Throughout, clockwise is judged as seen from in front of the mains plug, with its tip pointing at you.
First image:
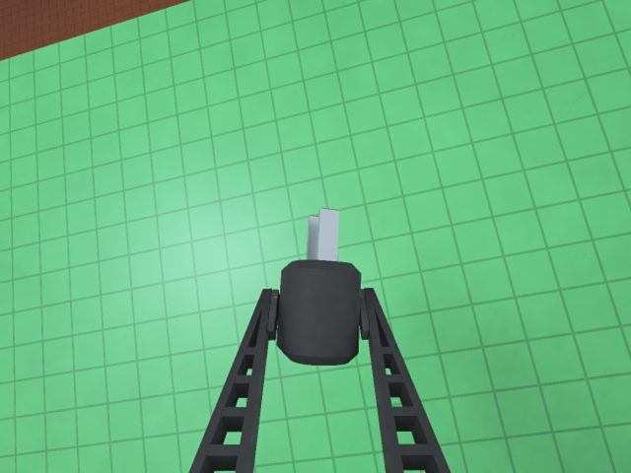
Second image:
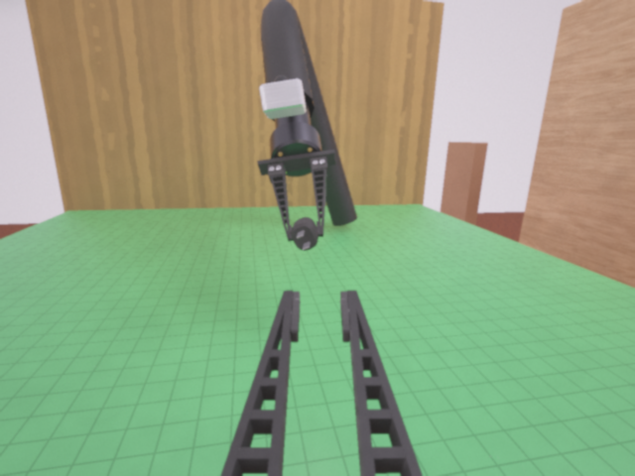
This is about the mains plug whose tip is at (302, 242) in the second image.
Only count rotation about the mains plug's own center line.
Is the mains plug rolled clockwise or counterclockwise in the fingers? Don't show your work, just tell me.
counterclockwise
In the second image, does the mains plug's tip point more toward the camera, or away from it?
toward
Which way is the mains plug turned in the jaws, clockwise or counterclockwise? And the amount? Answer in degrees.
counterclockwise, 17°
